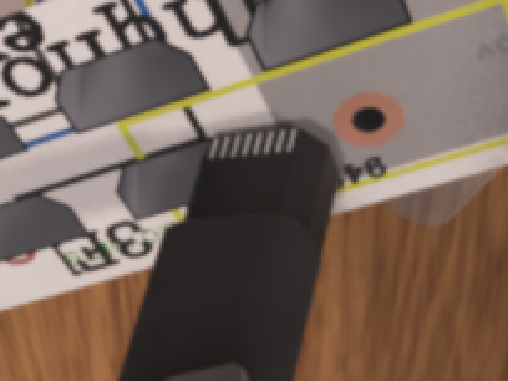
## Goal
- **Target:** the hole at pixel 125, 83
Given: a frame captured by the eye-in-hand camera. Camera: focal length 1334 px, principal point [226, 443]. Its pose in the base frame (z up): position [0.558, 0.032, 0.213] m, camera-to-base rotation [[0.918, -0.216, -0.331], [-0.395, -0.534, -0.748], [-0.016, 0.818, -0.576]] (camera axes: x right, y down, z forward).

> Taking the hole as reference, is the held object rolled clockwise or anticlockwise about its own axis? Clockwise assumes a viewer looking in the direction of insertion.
clockwise

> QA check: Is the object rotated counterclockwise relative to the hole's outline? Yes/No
No

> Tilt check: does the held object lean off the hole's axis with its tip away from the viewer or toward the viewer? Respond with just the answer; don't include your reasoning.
toward

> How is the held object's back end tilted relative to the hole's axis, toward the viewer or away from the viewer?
away

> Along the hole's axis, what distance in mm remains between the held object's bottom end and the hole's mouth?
3.0 mm

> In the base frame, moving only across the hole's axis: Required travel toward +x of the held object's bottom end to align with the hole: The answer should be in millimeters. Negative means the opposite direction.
-12.6

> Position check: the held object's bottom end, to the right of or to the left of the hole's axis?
right

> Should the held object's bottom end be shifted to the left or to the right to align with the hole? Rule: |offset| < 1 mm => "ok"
left

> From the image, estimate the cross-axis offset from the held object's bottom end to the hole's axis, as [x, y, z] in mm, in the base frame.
[-12.6, 14.6, 0.0]

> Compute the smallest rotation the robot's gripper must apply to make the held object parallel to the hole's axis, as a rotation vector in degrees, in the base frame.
[0, 12, 0]

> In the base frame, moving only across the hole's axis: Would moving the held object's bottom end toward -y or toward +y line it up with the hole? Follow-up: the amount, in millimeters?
14.6 mm +y

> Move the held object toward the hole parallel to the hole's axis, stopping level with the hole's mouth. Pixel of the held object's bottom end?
[266, 138]

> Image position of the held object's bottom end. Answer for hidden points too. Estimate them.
[266, 154]

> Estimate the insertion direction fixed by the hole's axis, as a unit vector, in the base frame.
[0.00, 0.00, -1.00]

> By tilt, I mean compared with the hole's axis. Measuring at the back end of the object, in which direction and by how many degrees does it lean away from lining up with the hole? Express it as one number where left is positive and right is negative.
+11°

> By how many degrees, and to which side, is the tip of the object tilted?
11° to the right

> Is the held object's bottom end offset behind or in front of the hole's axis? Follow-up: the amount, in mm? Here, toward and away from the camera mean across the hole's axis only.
7.6 mm behind

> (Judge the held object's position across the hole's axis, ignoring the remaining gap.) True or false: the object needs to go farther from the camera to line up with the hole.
False

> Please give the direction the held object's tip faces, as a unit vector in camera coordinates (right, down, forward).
[0.21, -0.84, 0.49]
